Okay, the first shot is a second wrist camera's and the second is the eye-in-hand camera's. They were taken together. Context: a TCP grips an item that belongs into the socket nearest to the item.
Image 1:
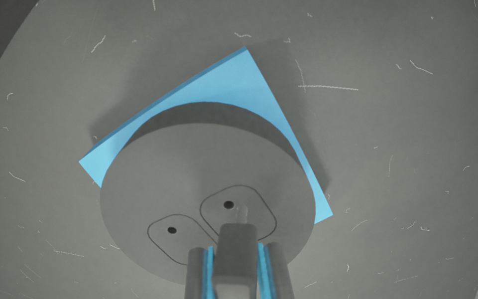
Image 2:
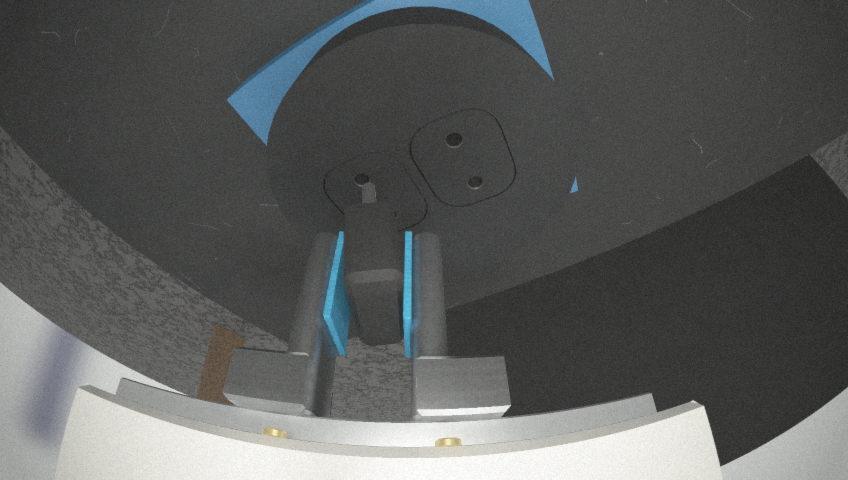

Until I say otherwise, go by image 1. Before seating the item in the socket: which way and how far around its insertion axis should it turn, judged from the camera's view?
counterclockwise 27°
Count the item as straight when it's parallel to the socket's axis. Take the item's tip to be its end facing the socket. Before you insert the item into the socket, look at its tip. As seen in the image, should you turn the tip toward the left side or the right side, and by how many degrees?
The left side, 6 degrees
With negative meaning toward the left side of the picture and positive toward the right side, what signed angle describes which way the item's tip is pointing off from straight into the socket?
+6°
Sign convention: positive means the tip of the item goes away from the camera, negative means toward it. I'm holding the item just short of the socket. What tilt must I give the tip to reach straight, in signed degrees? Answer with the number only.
2
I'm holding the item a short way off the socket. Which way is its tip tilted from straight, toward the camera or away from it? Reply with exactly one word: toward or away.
toward
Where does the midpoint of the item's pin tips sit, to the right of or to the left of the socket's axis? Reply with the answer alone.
Right
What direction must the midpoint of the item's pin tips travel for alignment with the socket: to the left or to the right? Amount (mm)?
Left, 1.8 mm
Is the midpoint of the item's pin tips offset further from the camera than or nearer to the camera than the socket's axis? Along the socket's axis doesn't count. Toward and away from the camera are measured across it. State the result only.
Nearer
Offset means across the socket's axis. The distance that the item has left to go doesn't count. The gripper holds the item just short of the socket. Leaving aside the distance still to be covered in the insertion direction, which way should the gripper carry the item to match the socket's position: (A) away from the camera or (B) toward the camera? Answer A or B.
A
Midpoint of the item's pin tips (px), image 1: [243, 222]
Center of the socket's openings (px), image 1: [239, 218]
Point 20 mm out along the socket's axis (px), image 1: [240, 250]
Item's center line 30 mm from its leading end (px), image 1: [237, 277]
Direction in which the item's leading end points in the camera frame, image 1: [0.08, -0.48, 0.87]
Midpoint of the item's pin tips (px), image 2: [370, 208]
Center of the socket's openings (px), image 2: [376, 198]
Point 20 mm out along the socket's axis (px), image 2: [372, 241]
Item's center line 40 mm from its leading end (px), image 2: [378, 308]
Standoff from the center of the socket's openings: 4.1 mm
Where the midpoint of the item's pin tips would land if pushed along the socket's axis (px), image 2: [371, 200]
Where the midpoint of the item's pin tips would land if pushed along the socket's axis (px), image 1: [242, 216]
